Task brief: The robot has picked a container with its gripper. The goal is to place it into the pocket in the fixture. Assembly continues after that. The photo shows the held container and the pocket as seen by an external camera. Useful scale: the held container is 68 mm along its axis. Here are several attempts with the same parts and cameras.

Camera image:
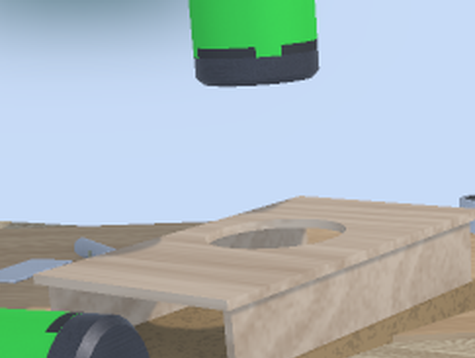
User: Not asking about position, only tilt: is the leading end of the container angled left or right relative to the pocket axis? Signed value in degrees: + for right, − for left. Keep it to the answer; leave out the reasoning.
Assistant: 0.0
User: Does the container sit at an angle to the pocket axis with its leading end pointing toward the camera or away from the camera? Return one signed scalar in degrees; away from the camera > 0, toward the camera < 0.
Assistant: 0.0
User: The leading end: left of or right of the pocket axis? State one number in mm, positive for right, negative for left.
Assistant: -1.7
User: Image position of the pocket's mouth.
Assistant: (275, 233)
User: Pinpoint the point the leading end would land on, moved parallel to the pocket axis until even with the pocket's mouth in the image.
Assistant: (270, 235)

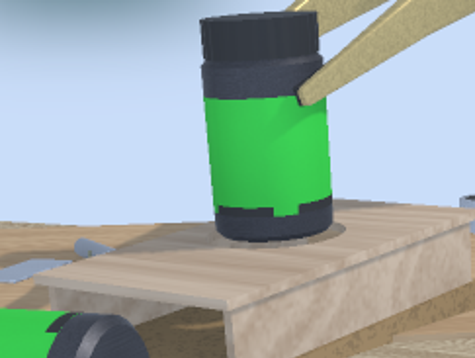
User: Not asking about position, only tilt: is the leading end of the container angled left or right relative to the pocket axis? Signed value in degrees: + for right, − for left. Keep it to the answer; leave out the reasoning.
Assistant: 0.0
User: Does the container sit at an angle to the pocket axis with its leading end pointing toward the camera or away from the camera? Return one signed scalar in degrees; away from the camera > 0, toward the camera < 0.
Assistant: 0.0
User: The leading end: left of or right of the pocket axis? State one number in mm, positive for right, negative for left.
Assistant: 0.0
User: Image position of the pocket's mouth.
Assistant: (275, 233)
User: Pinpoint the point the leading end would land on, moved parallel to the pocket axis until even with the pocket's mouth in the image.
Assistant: (275, 233)

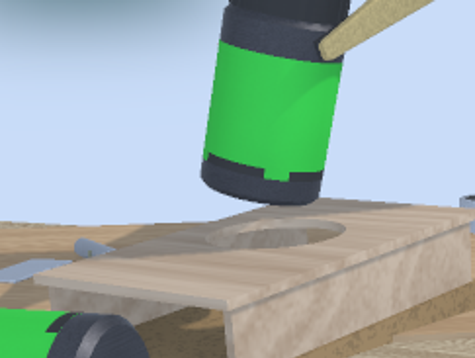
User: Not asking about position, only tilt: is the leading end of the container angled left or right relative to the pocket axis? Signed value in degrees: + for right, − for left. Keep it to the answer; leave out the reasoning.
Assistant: -13.7
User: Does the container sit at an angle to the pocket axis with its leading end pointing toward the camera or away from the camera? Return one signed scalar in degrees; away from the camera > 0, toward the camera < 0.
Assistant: 2.4
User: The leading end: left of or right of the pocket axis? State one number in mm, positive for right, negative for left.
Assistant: -4.3
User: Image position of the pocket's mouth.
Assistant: (275, 233)
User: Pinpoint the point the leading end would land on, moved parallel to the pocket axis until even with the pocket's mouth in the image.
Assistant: (262, 237)

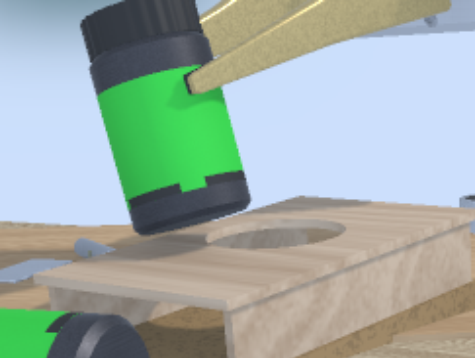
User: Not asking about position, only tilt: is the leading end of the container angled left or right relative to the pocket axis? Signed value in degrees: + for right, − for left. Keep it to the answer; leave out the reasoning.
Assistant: 10.2
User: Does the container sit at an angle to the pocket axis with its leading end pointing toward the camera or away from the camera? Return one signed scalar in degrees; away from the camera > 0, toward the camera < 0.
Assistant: -14.0
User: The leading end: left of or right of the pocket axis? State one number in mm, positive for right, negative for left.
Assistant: -26.1
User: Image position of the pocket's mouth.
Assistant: (275, 233)
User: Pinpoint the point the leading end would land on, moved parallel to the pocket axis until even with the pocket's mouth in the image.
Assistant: (196, 245)

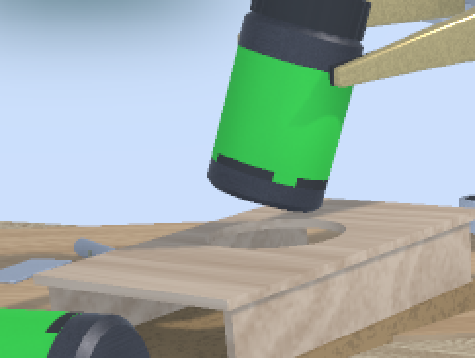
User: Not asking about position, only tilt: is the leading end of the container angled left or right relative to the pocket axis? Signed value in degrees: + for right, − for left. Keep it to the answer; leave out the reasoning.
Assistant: -18.7
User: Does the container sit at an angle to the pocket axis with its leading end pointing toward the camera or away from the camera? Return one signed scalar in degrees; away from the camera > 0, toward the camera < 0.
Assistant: -0.5
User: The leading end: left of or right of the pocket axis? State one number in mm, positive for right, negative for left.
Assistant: -3.1
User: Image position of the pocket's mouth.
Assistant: (275, 233)
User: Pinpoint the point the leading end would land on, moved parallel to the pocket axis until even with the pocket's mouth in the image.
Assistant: (265, 231)

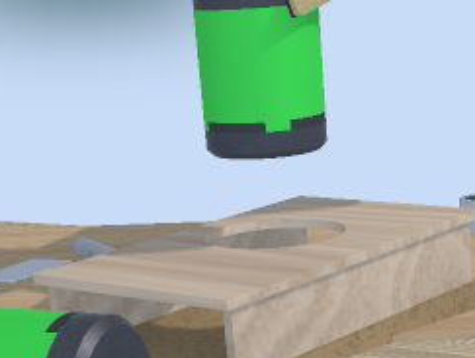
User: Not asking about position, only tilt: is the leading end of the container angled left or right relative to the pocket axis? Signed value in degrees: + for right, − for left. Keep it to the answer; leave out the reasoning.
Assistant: 0.1
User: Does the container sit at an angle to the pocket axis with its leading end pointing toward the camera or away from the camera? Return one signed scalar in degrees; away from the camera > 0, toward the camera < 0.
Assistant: 0.1
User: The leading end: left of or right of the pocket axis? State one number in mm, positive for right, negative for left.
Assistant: -0.5
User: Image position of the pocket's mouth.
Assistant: (275, 233)
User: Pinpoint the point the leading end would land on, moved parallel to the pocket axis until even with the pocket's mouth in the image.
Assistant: (273, 233)

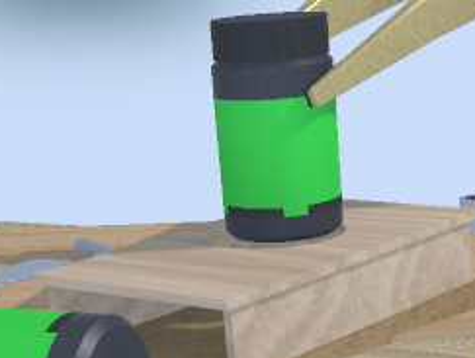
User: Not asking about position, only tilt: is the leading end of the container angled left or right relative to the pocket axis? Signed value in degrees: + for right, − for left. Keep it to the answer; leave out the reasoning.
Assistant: 0.1
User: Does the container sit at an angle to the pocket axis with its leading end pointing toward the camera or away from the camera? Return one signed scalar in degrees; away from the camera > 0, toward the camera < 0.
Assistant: 0.4
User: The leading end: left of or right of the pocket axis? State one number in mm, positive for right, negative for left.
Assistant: 3.2
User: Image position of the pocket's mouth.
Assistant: (275, 233)
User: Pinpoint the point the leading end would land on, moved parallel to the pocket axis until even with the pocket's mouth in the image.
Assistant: (285, 231)

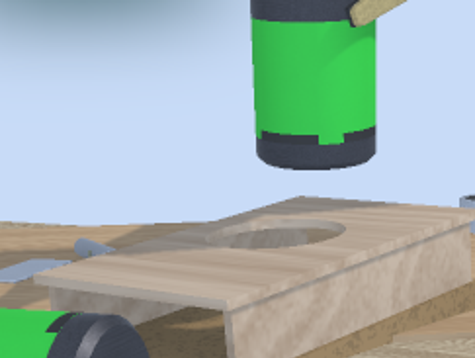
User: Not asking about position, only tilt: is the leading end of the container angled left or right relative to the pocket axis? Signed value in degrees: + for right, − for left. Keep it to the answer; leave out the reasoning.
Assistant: -2.3
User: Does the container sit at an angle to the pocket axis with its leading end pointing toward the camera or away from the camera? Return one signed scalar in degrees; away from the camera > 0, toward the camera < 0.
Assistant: 3.3
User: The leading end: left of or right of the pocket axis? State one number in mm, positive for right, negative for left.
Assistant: 15.4
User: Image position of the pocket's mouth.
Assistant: (275, 233)
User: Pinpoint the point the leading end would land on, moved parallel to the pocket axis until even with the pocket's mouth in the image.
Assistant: (321, 229)
